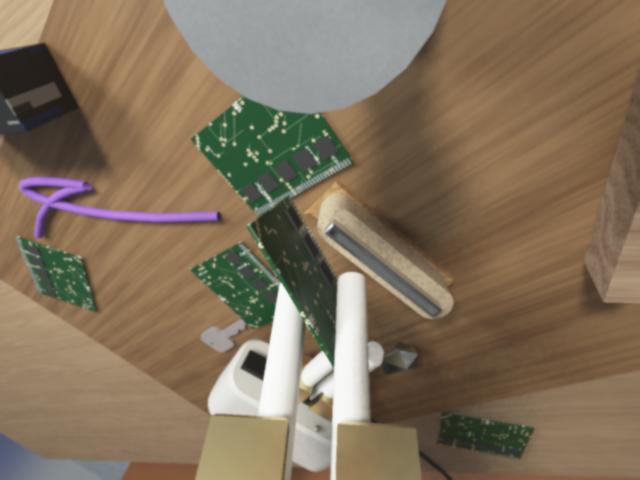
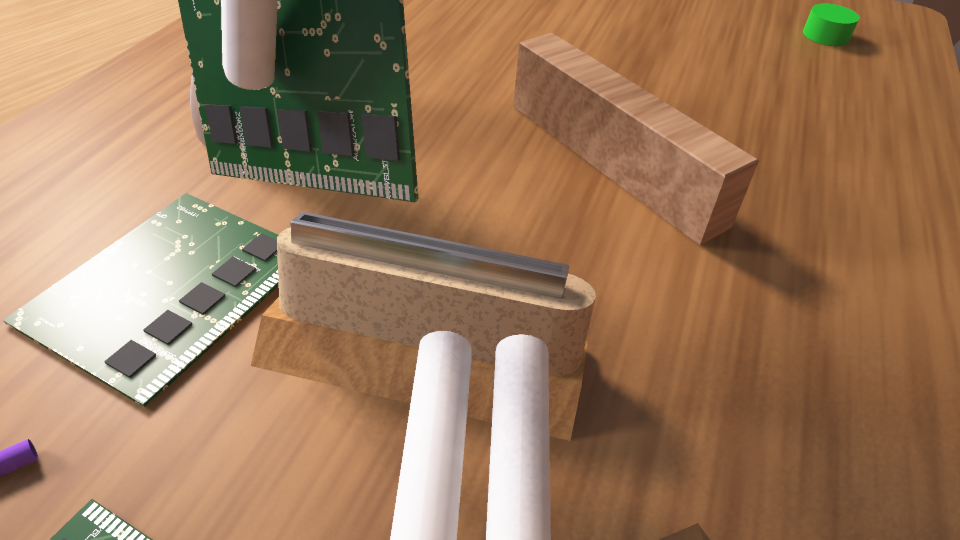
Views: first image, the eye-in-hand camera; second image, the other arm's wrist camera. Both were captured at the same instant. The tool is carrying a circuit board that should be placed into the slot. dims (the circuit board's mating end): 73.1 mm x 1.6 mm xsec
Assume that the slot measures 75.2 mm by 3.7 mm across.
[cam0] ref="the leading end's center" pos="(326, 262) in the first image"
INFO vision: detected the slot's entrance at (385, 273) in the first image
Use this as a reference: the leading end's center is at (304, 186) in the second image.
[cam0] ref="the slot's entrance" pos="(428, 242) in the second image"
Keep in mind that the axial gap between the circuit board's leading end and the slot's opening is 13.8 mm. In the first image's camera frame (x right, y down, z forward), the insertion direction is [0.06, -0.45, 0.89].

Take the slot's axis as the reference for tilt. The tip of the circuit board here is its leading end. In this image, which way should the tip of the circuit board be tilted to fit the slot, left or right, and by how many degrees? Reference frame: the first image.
Left, 3 degrees
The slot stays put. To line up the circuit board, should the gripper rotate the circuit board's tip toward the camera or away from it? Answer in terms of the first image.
Rotate the tip 11° toward the camera.
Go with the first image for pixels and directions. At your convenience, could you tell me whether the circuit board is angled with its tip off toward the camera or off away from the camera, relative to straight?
Away
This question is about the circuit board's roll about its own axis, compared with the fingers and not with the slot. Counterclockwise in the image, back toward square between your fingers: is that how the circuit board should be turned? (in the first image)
No
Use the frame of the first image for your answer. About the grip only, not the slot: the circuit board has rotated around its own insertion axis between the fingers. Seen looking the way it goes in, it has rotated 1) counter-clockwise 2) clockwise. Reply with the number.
1
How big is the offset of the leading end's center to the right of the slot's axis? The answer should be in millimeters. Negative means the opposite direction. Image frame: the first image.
-29
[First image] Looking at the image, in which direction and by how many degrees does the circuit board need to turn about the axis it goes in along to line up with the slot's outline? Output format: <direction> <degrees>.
counterclockwise 19
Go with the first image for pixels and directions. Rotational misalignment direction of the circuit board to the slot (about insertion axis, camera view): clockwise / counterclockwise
clockwise
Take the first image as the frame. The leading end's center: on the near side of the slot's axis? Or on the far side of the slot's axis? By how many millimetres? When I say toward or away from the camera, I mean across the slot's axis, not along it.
17 mm to the near side
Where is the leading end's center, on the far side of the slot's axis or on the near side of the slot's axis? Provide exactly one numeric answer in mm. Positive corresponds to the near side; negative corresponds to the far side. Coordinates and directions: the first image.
17
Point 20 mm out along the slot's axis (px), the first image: (390, 295)
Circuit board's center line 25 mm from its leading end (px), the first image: (320, 281)
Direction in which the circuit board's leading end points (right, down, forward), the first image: [0.13, -0.27, 0.95]
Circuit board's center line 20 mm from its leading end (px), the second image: (294, 109)
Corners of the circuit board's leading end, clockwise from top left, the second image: (214, 174), (219, 173), (413, 200), (409, 201)
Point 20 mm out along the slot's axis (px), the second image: (433, 175)
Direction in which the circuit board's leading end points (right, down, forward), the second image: [0.04, 0.92, 0.38]
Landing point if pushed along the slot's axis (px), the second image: (305, 233)
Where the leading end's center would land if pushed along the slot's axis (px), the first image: (327, 248)
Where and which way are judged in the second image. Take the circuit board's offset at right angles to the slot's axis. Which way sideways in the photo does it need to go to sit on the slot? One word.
right
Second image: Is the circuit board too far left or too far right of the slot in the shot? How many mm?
Left, 33 mm
